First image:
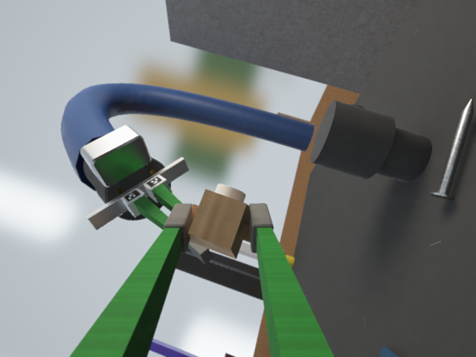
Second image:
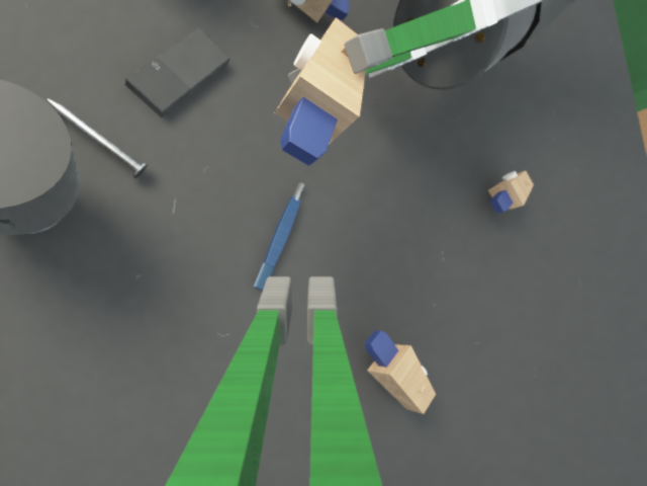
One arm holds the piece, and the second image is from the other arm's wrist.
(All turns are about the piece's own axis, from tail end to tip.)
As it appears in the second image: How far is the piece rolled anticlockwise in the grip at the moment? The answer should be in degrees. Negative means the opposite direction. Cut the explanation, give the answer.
20
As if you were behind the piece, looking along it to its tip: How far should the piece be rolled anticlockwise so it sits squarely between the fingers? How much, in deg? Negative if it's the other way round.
20
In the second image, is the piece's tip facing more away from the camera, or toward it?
Toward
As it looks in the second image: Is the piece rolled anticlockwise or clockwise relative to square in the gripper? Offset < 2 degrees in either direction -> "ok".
Anticlockwise
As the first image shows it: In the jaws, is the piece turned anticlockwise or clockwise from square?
Clockwise
